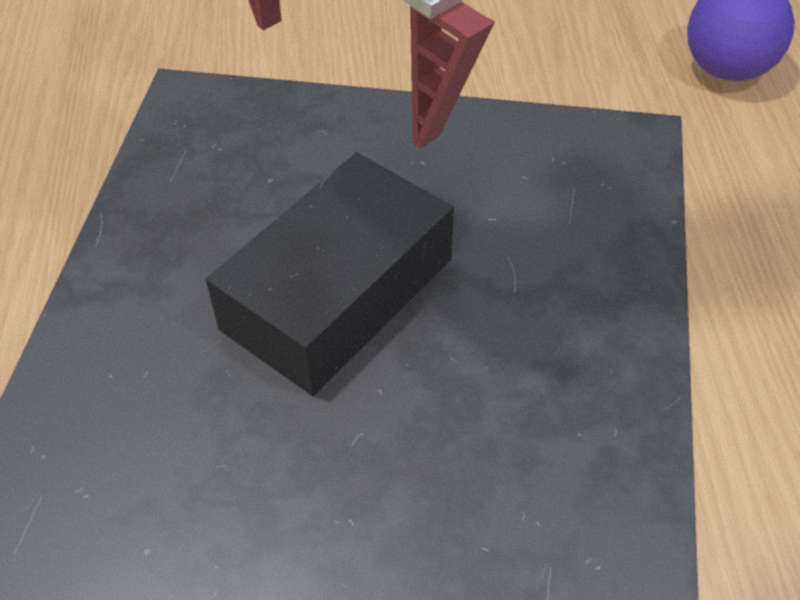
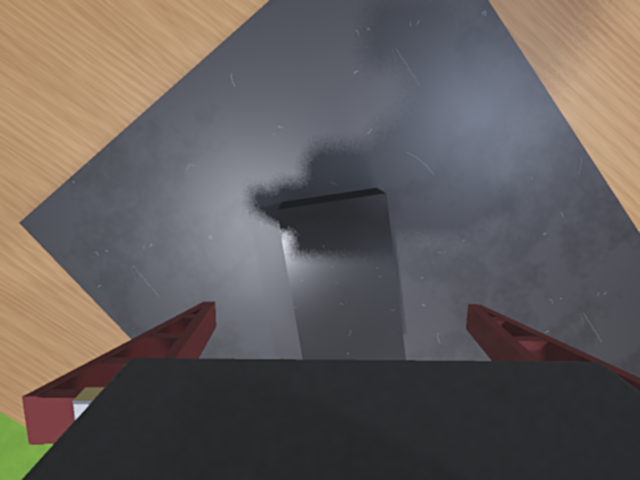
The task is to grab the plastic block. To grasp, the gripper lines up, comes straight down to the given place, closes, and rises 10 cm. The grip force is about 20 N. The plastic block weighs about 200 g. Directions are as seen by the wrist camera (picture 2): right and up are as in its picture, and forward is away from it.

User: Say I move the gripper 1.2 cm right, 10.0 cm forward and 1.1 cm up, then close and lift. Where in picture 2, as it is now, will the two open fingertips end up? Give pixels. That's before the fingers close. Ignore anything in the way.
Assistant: (277, 266) and (428, 267)

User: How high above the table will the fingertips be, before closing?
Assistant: 1.6 cm

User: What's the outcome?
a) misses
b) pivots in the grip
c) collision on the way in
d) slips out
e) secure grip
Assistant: e

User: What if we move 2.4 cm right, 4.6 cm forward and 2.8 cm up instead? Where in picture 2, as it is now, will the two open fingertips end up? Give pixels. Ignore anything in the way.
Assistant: (290, 238) and (483, 240)

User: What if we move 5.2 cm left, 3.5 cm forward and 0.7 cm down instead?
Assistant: (119, 316) and (323, 318)

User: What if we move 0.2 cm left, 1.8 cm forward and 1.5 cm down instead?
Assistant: (221, 342) and (446, 344)

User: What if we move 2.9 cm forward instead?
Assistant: (232, 302) and (443, 304)
